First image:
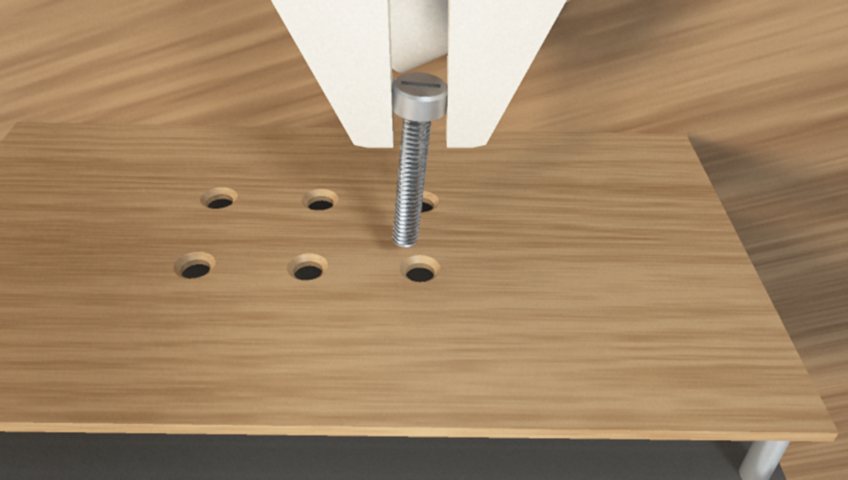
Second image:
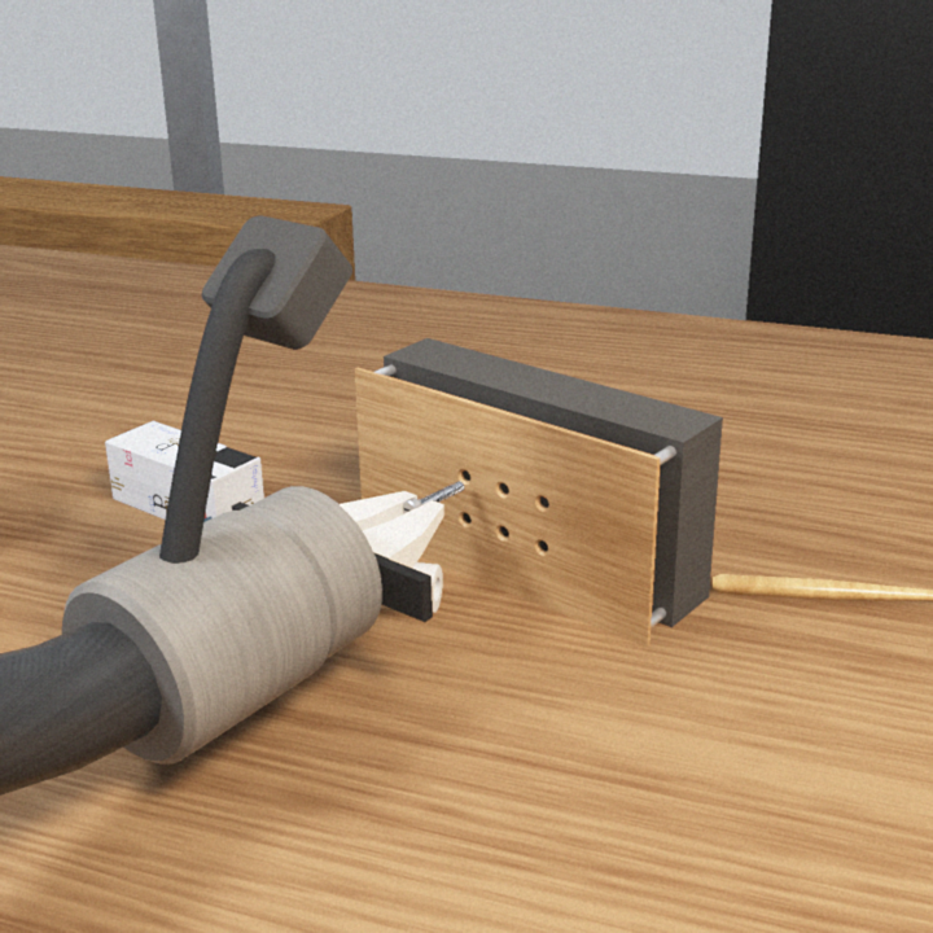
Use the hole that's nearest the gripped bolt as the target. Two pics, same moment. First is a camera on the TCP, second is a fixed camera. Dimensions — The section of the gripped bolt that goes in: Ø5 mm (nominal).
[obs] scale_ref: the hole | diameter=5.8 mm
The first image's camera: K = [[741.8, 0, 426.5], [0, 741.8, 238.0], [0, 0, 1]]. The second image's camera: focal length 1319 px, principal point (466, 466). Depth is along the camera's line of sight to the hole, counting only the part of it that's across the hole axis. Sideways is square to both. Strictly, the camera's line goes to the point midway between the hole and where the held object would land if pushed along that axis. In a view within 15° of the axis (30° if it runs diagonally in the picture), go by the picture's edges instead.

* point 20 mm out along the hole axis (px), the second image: (436, 492)
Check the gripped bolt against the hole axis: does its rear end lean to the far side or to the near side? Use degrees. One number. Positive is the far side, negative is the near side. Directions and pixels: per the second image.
4
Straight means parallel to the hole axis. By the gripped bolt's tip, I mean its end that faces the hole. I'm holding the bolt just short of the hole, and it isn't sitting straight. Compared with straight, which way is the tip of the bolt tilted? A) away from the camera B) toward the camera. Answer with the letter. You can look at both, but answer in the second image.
B
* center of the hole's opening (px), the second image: (464, 476)
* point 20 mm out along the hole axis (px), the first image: (421, 184)
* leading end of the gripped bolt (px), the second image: (461, 485)
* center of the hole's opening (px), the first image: (420, 268)
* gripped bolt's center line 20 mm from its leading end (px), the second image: (430, 500)
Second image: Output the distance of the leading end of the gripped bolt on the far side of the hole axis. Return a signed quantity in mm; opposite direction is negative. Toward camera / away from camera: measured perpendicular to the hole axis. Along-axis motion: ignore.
-1.6
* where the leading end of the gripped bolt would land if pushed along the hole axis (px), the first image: (404, 264)
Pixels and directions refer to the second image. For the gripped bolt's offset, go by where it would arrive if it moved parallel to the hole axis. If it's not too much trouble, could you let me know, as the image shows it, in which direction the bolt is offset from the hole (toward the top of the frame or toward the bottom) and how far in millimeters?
Toward the bottom of the frame, 2.8 mm
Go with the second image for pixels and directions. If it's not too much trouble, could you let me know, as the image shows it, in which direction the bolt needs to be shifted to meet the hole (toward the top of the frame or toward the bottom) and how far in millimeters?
Toward the top of the frame, 2.8 mm
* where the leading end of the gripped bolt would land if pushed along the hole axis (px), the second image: (469, 481)
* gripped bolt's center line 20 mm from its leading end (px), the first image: (413, 151)
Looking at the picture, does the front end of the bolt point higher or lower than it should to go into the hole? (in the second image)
lower
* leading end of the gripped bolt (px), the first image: (404, 239)
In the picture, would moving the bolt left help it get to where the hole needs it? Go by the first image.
No
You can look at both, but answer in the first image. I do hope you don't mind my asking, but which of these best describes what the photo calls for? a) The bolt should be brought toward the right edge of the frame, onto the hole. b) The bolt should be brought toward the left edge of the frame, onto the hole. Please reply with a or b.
a
